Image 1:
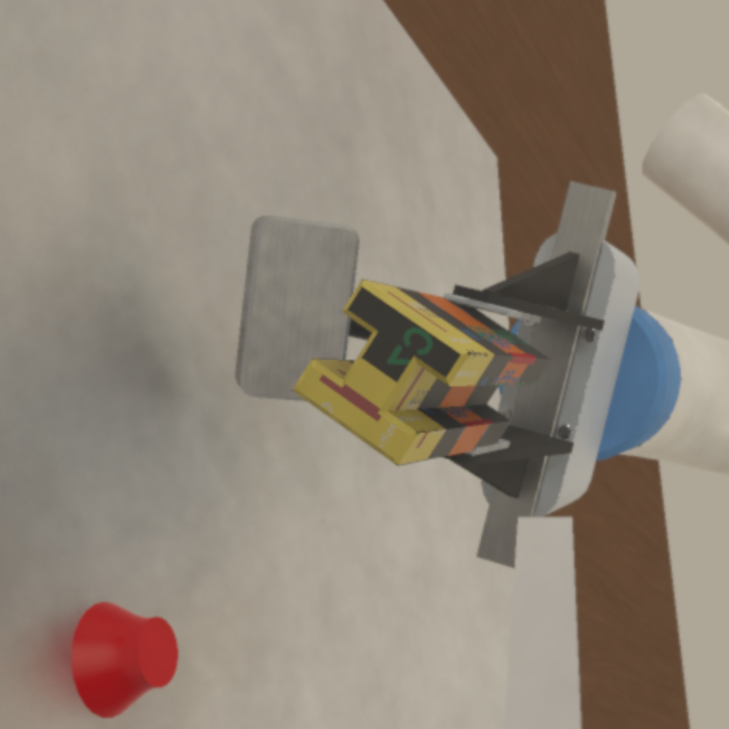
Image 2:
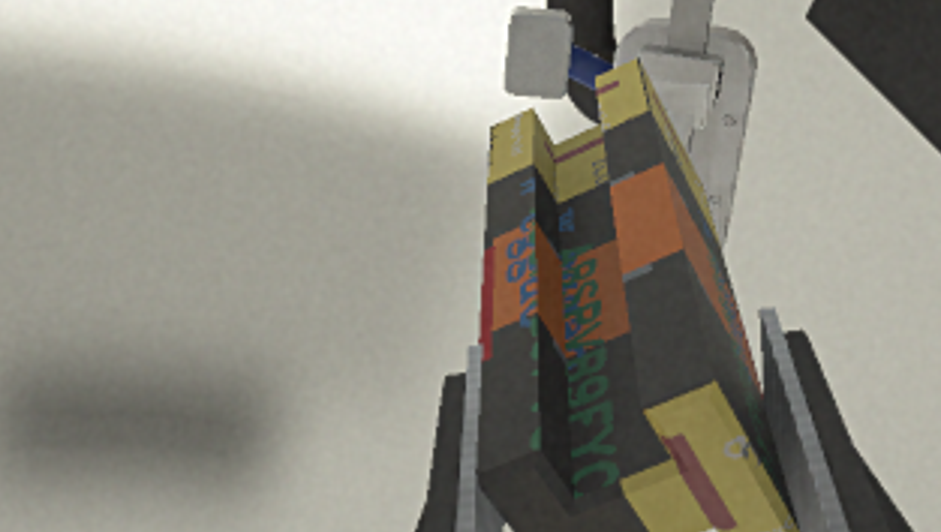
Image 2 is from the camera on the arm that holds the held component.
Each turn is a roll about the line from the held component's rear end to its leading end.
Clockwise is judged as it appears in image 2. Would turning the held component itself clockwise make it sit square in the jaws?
yes

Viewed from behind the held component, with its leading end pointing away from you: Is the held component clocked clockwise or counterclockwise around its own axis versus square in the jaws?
counterclockwise

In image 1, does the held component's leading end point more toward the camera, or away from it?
toward

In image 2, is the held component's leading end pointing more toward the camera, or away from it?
away
